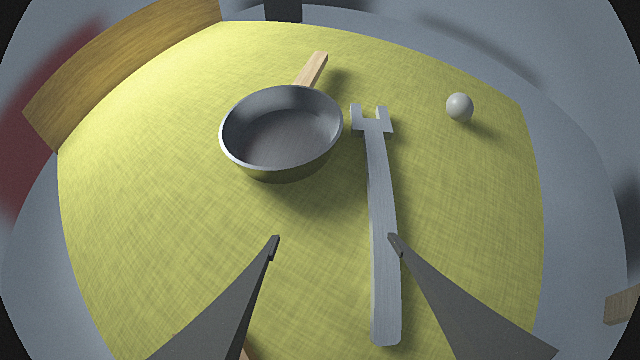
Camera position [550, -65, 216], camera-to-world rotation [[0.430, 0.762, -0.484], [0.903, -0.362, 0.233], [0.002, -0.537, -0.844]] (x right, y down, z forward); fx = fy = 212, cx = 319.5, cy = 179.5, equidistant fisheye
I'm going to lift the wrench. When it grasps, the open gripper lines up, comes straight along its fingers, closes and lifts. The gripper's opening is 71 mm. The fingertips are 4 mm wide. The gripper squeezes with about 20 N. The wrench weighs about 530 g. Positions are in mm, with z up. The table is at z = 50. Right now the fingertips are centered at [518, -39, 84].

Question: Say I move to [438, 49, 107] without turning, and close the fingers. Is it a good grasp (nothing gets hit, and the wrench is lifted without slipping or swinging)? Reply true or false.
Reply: false
